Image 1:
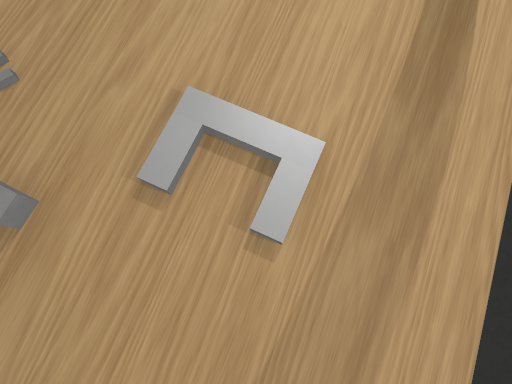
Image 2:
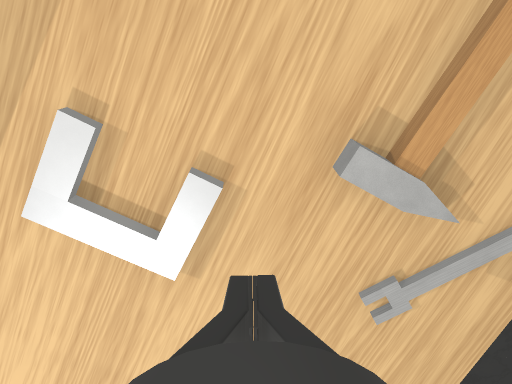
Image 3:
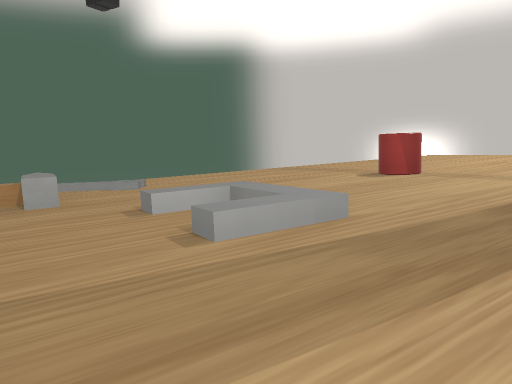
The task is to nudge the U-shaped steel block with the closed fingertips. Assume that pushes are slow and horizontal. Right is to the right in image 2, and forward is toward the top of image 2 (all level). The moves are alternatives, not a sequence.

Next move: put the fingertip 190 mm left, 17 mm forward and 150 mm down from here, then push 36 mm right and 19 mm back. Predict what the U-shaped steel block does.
It slides along with almost no turn.

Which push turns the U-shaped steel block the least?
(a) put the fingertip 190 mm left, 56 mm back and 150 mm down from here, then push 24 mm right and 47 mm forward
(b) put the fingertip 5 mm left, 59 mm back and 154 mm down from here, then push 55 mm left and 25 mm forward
(b)

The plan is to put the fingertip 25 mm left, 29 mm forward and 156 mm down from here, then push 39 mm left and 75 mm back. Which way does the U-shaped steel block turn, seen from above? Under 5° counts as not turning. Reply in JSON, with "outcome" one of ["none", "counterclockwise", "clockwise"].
{"outcome": "clockwise"}

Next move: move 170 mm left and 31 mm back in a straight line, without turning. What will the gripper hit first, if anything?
Nothing

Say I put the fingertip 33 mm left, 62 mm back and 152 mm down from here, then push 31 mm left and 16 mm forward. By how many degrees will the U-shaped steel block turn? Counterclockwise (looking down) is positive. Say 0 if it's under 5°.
0

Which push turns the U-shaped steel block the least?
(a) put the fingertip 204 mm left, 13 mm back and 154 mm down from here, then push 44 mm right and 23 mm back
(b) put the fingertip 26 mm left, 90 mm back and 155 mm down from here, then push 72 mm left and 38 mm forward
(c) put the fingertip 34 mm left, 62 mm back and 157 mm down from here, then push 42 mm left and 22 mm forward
(c)

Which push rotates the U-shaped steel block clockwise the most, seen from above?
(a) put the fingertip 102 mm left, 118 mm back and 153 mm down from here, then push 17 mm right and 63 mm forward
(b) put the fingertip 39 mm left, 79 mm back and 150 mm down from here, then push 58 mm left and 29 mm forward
(b)

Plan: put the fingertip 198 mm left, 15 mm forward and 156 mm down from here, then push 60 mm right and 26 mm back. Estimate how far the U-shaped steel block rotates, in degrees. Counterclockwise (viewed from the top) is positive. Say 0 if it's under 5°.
0

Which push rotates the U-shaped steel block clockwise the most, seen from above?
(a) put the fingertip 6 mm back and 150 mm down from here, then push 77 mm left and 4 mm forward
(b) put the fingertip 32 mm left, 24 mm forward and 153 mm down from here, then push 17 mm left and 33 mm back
(b)
